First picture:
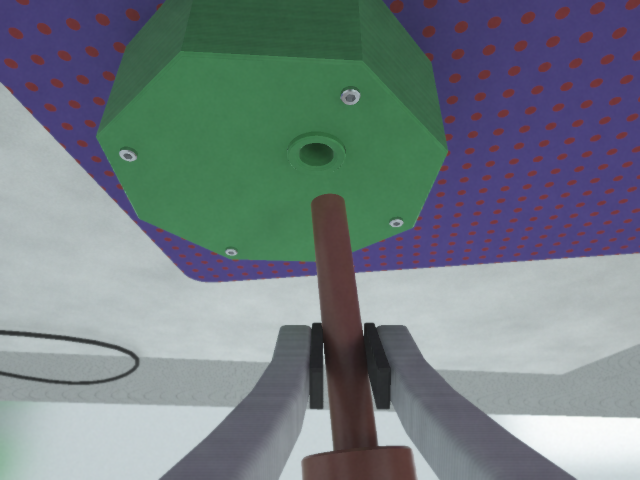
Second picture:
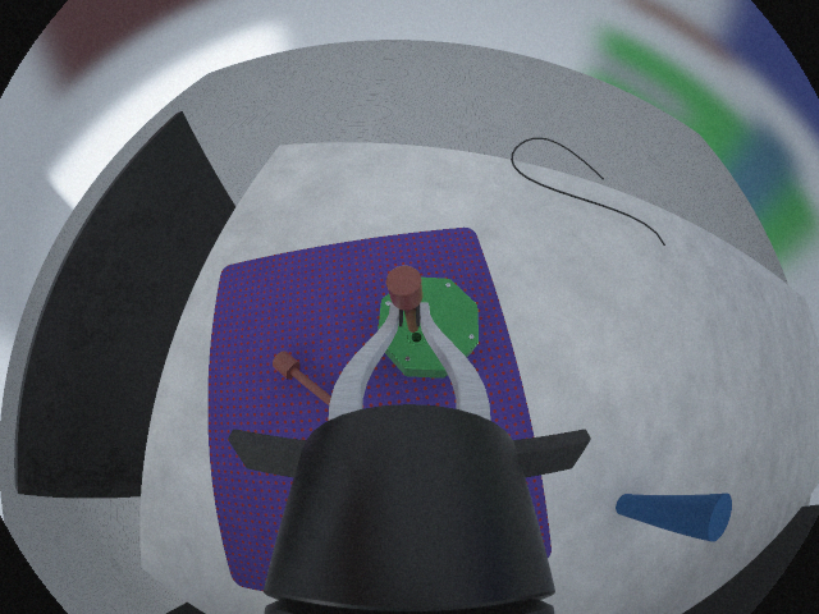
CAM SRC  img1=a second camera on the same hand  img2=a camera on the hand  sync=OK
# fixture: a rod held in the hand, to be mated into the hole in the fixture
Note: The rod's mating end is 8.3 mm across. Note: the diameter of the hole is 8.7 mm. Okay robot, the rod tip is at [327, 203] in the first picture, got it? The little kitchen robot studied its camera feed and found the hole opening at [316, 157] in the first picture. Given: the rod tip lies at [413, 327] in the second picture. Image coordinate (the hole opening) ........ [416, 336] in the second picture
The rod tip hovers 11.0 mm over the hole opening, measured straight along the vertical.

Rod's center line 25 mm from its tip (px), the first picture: [338, 300]
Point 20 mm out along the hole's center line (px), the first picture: [316, 226]
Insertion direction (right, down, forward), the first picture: [0.00, -0.86, 0.50]
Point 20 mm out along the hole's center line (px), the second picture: [417, 328]
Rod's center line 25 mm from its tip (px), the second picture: [410, 314]
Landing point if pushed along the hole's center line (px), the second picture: [413, 332]
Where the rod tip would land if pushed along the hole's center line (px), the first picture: [327, 168]
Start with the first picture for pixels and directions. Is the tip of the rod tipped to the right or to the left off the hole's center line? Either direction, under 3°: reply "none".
Left
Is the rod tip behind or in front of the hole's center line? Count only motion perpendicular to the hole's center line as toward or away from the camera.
Behind
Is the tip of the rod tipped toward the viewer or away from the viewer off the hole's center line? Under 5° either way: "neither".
neither
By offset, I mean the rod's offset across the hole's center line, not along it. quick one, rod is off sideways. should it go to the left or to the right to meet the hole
to the left
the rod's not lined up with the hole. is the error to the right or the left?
to the right
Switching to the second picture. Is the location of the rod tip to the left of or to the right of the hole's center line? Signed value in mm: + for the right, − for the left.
-3.0
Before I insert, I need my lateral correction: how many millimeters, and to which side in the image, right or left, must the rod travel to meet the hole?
3.0 mm, right
